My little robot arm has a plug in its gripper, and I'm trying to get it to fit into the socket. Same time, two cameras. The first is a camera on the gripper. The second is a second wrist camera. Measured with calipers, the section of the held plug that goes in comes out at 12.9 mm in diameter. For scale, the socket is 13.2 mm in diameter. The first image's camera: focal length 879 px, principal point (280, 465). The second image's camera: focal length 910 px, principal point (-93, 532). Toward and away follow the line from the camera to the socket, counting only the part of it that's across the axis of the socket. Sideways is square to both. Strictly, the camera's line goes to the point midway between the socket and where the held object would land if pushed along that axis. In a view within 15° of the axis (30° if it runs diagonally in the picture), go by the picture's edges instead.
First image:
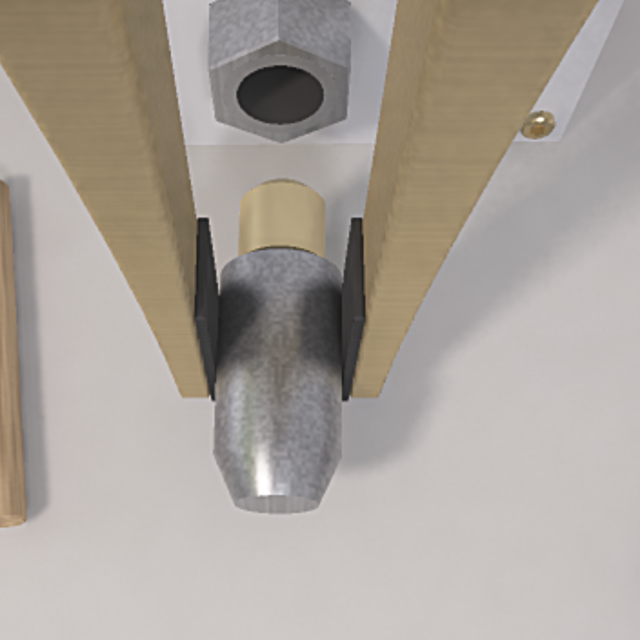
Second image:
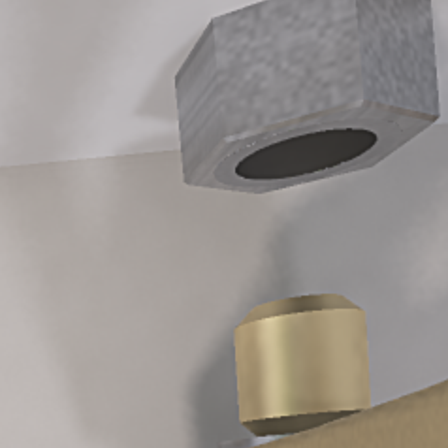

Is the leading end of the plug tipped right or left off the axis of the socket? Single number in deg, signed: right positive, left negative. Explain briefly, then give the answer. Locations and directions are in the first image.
Leading end at (282, 195)
30 mm back along its center line: (279, 381)
If it were straight, that would be at (283, 380)
The difference has a component of 4.1 px left
At about 7.04 px/mm, that's 4.1 / 7.04 = 0.6 mm
Its back end leans asin(0.6 / 30) = 1° that way, so its leading end points right
=> 1
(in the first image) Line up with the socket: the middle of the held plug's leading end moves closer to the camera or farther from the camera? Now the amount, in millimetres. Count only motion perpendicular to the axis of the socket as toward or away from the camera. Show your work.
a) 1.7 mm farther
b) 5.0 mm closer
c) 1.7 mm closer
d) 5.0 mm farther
The first image: leading end at (282, 195), socket at (280, 96)
The second image: leading end at (296, 303), socket at (304, 155)
Let g be the gap along the axis, d the offset away from the first image's camera, and s the offset to the right in the first image
s ≈ 0.4 mm
In the first image it looks 13.9 mm out along the axis: 0.78 g + 0.63 d = 13.9
In the second image it looks 14.6 mm out along the axis: 0.96 g + 0.26 d + 0.13 s = 14.6
Solving: g = 13.8 mm, d = 5.0 mm
=> b
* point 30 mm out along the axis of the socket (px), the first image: (280, 276)
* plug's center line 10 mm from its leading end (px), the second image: (302, 397)
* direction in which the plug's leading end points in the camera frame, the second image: [-0.08, -1.00, -0.04]
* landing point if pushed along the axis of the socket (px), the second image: (285, 173)
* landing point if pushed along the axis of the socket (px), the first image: (282, 118)
